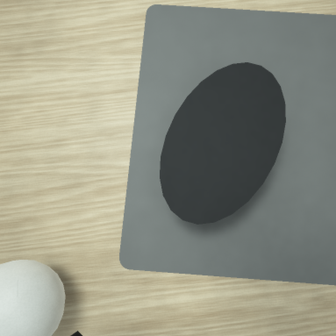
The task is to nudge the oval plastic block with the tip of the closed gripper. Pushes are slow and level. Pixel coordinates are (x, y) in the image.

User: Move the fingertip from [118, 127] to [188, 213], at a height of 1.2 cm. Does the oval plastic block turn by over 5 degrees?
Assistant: Yes
